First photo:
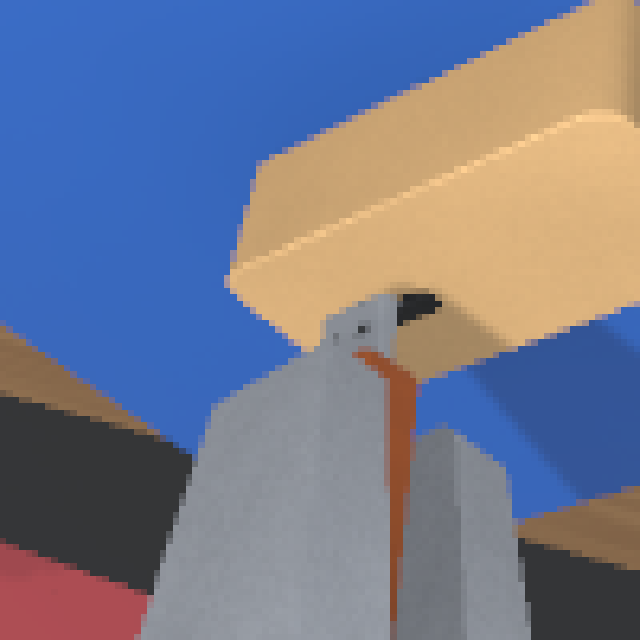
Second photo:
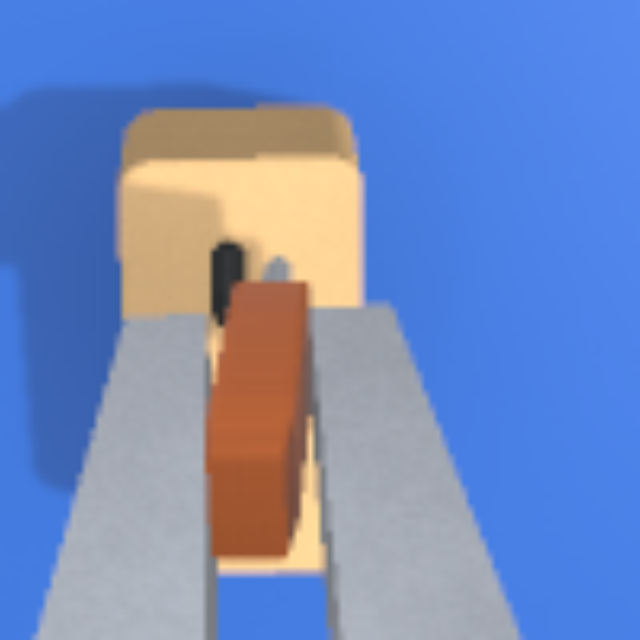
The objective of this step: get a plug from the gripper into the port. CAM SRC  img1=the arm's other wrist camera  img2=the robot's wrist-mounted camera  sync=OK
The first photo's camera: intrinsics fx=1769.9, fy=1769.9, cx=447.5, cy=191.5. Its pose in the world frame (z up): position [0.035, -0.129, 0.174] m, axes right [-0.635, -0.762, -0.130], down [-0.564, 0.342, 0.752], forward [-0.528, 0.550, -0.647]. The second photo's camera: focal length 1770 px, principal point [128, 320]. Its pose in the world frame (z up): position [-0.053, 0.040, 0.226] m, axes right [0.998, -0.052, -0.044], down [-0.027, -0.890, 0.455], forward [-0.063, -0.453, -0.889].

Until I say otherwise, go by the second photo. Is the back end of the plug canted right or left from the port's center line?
left
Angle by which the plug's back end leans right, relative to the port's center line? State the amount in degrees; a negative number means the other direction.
-6
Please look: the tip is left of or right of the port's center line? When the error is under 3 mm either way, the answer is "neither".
right
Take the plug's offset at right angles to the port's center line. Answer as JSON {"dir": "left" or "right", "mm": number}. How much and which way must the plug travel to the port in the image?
{"dir": "left", "mm": 4.6}
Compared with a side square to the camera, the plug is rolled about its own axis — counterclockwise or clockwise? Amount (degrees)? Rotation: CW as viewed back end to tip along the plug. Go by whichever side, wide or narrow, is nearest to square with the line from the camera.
counterclockwise, 10 degrees
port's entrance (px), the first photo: [399, 311]
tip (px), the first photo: [361, 310]
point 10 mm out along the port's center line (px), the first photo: [382, 402]
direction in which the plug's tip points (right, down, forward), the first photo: [0.08, -0.81, 0.58]
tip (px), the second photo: [279, 297]
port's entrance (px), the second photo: [228, 284]
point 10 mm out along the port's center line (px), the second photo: [229, 334]
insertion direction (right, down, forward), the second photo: [0.04, -0.45, 0.89]
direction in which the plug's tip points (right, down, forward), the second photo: [0.14, -0.44, 0.88]
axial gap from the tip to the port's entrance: 2.9 mm
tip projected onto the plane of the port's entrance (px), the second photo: [278, 283]
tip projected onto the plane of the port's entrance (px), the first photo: [366, 284]
